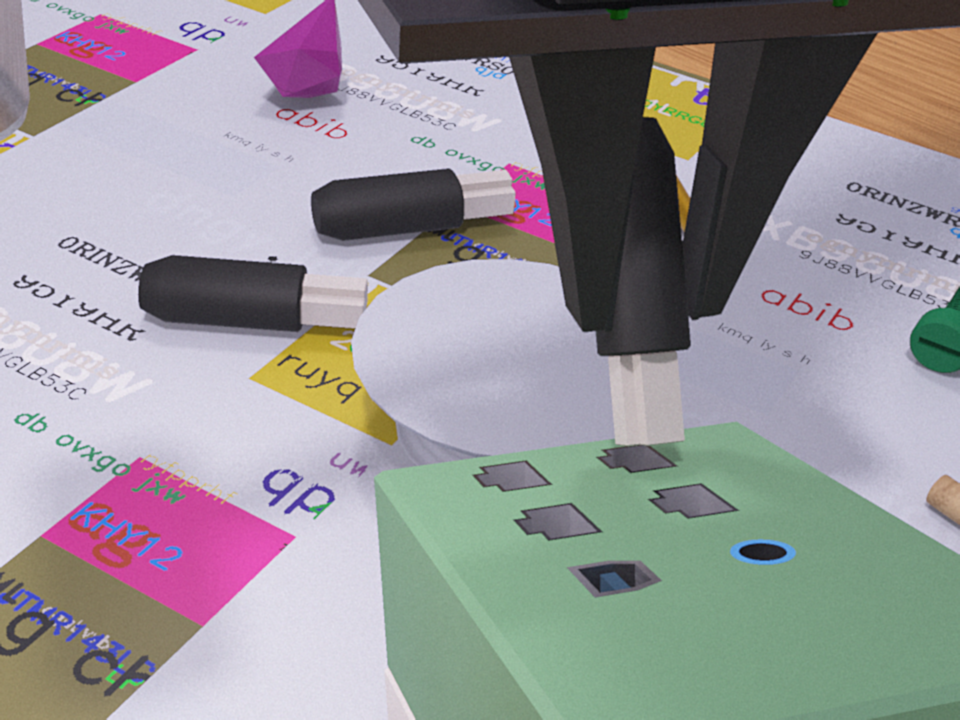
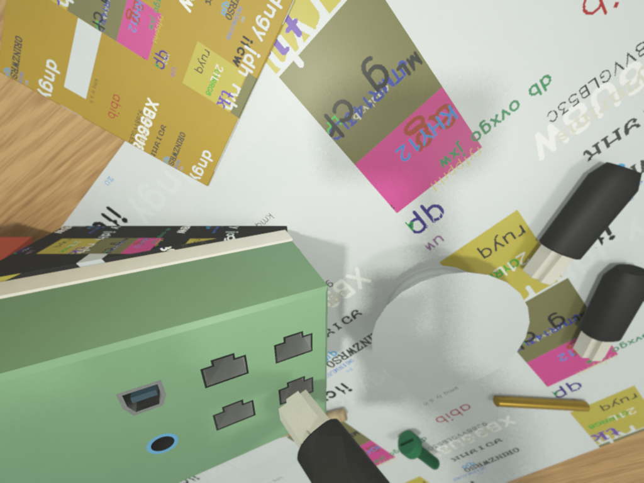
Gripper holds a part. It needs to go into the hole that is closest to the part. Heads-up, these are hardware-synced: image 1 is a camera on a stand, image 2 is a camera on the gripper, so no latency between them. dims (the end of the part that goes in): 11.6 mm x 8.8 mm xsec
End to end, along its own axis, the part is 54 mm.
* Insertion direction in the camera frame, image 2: [-0.41, -0.42, 0.81]
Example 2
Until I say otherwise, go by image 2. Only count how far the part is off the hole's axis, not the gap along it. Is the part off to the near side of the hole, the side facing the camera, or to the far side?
far
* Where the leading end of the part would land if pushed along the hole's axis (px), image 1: [652, 461]
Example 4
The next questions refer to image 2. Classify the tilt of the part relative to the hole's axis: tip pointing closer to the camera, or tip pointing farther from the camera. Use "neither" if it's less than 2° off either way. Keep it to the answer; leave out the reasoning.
Closer
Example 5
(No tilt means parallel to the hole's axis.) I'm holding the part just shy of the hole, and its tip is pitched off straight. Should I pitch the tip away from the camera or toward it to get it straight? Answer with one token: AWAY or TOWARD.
AWAY
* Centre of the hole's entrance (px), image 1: [638, 457]
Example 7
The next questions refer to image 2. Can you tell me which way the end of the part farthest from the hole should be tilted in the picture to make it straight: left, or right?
Left
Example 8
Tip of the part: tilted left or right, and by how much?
Left by 13°
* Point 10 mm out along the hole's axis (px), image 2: [306, 414]
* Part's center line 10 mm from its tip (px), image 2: [309, 426]
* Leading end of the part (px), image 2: [292, 403]
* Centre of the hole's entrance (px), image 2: [296, 390]
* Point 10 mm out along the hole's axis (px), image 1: [637, 401]
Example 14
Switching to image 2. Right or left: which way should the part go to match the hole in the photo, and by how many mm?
Right, 3 mm
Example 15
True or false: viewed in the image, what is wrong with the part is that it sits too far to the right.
False
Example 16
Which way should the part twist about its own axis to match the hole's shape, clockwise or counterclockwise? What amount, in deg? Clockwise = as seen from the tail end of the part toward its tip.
Clockwise, 2°
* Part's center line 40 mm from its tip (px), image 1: [631, 203]
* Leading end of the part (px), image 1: [651, 442]
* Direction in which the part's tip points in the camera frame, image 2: [-0.61, -0.38, 0.69]
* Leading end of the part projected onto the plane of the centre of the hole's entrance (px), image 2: [289, 396]
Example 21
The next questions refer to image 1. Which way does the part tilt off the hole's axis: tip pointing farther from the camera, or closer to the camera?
Closer
